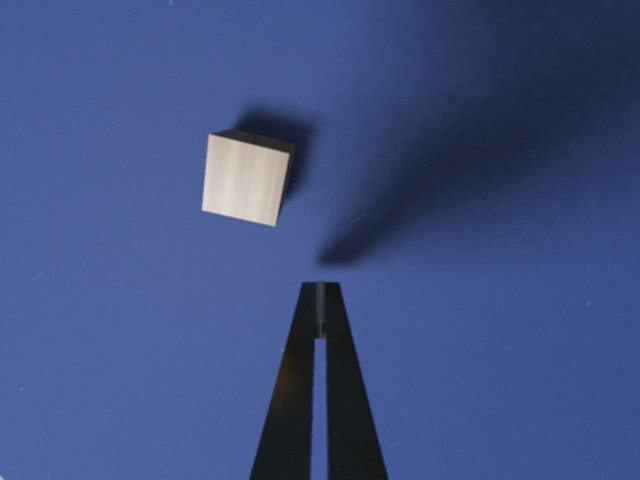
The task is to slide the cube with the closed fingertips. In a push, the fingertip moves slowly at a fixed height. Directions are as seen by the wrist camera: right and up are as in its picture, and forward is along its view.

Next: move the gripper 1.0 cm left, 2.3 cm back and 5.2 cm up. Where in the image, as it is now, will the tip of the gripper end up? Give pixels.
(293, 152)

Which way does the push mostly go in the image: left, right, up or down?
up

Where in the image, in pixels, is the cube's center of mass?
(252, 175)

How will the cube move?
It slides, and turns counterclockwise by about 20° (seen from above).
